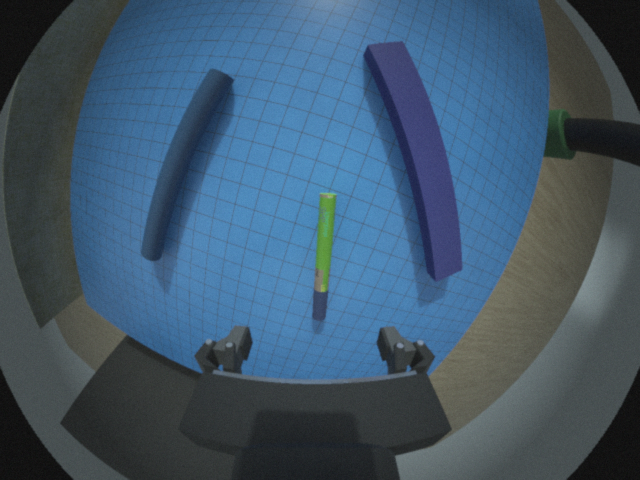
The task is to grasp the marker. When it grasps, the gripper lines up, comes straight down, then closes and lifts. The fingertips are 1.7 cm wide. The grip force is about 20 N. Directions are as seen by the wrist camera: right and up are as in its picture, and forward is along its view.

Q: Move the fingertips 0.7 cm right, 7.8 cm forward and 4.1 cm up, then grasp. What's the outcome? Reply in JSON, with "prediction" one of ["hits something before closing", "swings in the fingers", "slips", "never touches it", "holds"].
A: {"prediction": "holds"}

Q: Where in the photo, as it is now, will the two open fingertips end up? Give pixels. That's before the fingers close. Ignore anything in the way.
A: (278, 267) and (367, 267)

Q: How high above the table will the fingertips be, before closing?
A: 0.7 cm

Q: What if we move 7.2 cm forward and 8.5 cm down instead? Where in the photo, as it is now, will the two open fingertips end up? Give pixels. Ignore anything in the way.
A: (276, 372) and (356, 372)

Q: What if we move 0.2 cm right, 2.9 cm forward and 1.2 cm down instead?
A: (264, 333) and (371, 333)
